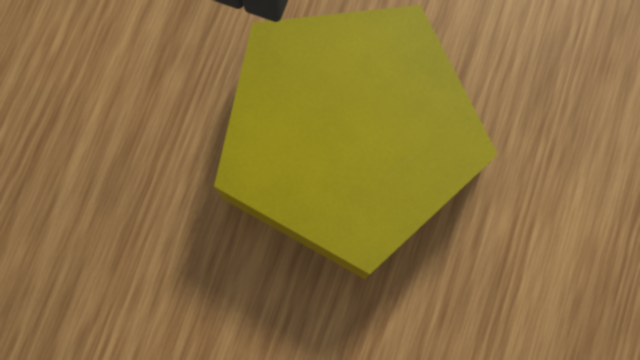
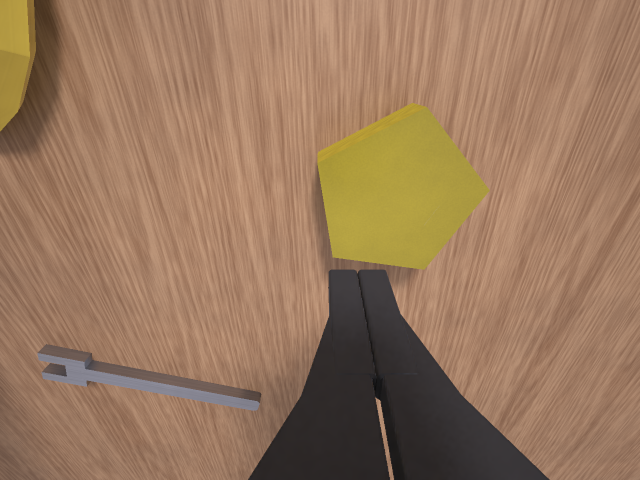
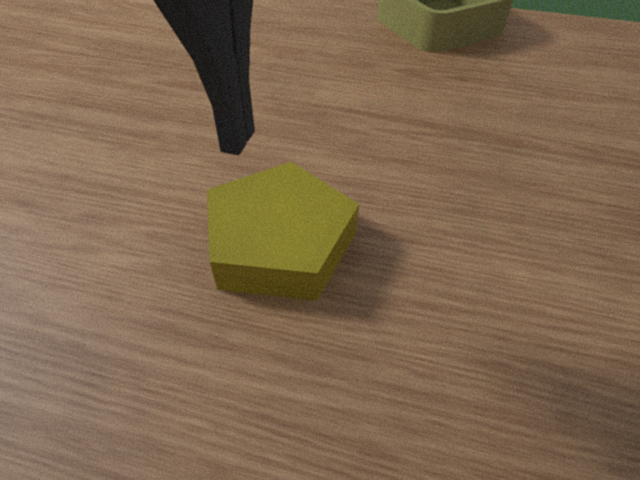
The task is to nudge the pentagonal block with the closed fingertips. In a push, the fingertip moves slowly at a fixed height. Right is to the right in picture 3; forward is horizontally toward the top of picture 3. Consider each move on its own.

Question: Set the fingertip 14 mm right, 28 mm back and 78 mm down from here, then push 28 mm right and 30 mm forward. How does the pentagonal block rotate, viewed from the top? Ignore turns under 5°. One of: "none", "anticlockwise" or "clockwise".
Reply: anticlockwise

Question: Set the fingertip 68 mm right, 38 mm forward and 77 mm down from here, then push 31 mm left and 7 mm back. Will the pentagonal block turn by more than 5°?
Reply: No.

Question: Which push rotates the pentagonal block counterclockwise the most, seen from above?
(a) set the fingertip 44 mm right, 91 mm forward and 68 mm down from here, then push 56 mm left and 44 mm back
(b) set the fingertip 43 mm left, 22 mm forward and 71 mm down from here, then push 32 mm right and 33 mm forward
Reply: (a)

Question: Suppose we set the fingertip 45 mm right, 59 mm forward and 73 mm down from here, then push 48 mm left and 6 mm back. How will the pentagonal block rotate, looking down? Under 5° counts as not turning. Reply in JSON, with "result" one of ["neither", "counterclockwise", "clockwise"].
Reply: {"result": "counterclockwise"}

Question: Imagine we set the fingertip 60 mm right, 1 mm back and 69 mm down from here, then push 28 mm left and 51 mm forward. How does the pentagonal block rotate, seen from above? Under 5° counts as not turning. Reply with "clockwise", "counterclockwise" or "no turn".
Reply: counterclockwise

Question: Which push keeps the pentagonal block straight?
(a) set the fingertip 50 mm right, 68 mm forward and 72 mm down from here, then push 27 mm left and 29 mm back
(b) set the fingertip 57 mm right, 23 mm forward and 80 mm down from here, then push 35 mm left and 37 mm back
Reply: (a)

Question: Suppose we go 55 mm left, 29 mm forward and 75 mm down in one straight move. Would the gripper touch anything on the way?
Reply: No
